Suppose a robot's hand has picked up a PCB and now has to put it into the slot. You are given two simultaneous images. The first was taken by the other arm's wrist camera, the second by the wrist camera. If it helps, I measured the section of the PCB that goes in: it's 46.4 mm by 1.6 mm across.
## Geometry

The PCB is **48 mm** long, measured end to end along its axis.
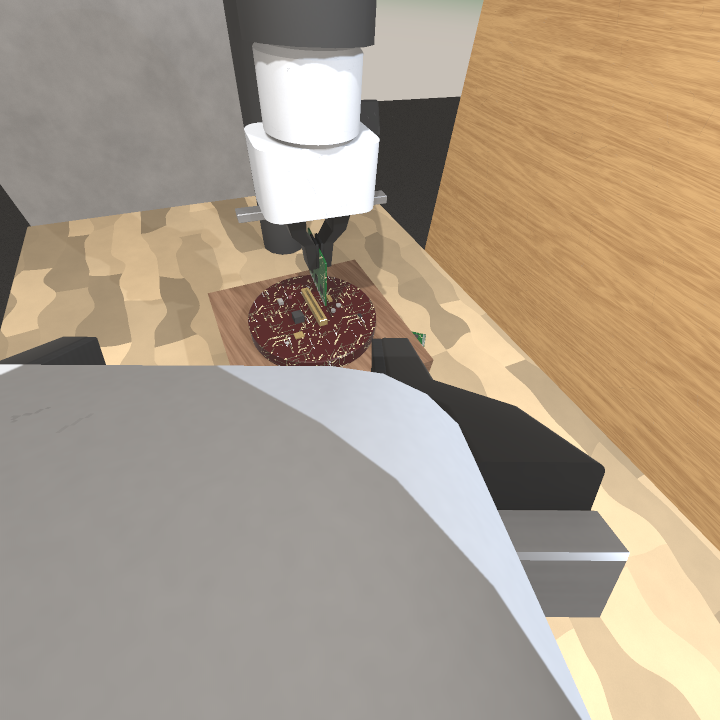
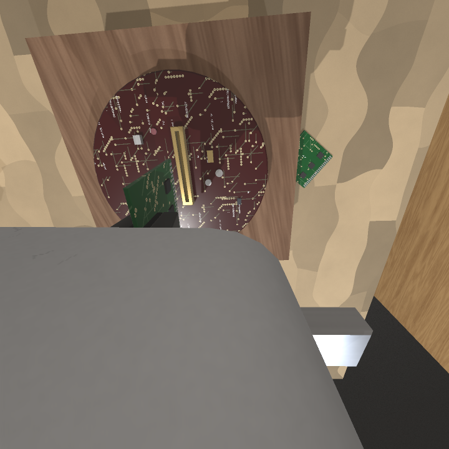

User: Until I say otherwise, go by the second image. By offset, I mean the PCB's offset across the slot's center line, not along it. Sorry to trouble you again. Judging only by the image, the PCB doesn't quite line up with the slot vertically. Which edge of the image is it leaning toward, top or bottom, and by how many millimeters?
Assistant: Bottom, 14 mm
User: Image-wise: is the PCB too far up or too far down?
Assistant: Too far down
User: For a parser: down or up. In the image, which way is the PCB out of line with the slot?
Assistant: down
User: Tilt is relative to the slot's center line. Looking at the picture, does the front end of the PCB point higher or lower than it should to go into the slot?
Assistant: higher
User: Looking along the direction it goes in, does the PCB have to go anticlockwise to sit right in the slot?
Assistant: Yes
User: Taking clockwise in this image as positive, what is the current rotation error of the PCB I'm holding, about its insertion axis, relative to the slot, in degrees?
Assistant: +4°
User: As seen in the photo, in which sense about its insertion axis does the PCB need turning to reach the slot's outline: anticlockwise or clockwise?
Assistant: anticlockwise
